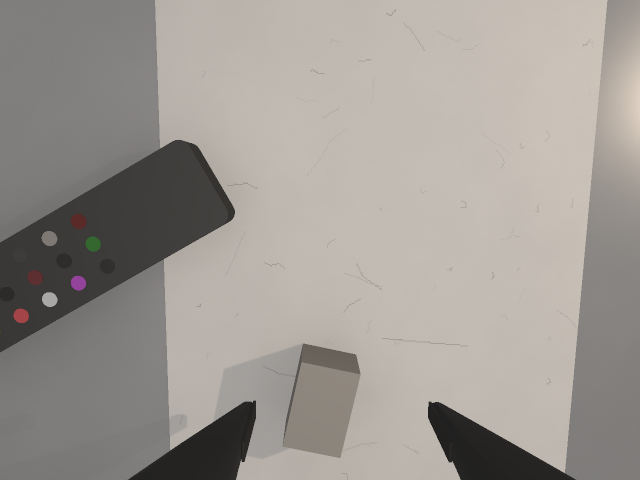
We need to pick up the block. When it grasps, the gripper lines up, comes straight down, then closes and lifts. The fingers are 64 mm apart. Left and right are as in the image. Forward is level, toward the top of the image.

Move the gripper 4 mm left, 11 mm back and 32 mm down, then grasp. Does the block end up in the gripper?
No

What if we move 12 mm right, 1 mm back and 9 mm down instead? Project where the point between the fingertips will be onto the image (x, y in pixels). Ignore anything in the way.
(371, 398)

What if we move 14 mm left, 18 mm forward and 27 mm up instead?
(303, 397)

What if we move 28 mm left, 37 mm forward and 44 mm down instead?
(276, 285)

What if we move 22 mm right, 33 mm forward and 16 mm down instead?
(394, 309)
